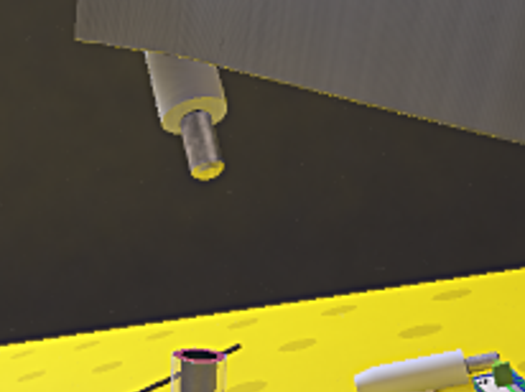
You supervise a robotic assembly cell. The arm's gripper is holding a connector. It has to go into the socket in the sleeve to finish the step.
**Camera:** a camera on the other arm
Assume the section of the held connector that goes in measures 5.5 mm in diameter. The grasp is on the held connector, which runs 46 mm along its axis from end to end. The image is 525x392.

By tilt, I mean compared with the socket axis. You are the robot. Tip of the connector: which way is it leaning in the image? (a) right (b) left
a
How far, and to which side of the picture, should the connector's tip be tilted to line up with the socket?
15.6° to the left
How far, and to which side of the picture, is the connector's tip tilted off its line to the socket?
15.6° to the right
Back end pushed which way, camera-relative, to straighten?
Toward the camera.
